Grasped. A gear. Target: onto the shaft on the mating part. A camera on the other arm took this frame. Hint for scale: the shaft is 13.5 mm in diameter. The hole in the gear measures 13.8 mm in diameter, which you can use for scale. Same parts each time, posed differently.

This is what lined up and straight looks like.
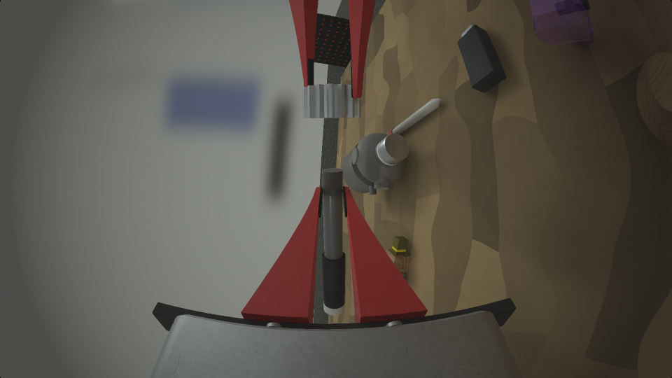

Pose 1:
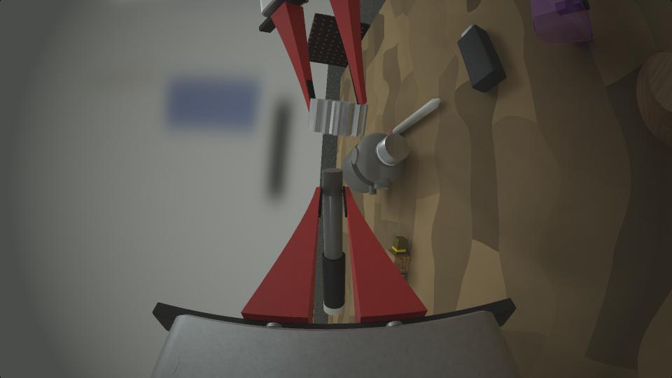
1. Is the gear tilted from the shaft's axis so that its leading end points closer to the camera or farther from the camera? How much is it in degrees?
Farther, 6°
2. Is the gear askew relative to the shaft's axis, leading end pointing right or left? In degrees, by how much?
Left, 7°
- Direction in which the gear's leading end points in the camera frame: [-0.11, 0.92, 0.38]

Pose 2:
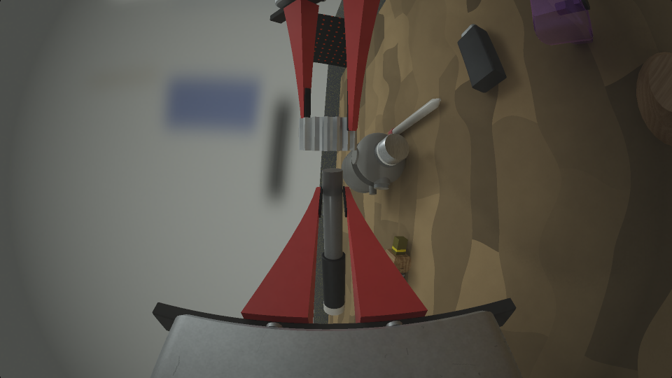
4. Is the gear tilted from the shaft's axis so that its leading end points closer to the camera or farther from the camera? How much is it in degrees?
Closer, 5°
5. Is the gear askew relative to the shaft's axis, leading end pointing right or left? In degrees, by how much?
Left, 1°
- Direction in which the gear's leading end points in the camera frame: [-0.01, 0.98, 0.21]

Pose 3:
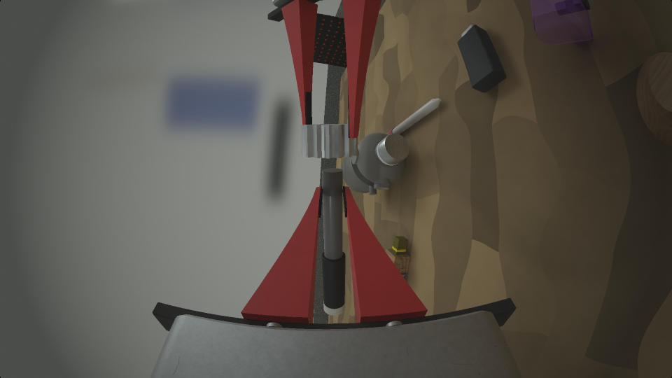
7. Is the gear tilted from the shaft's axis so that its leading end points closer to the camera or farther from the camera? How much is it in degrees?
0°
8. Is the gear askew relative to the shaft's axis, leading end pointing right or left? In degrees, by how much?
0°
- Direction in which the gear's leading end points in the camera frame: [0.01, 0.96, 0.28]
